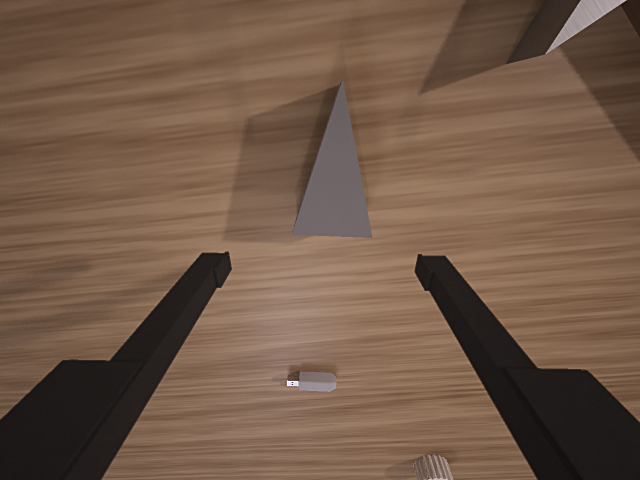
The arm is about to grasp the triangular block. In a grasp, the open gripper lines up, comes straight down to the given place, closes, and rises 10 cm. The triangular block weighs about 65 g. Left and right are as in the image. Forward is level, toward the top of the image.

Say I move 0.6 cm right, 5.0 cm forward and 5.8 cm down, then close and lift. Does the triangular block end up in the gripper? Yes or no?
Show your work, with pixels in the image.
Open fingertips: [260, 133] and [409, 134]
Their height above the table: 2.0 cm
Way in: clear.
The fingers overlap it by 1.3 cm from their tips.
Width at the pads: 1.7 cm
Once gripped, the pads press on it about 15° from head-on.
Weight: about 65 g
Center of mass: [334, 185], 3.1 cm horizontally from the middle of where it's gripped
The pads can hold that.
Answer: Yes
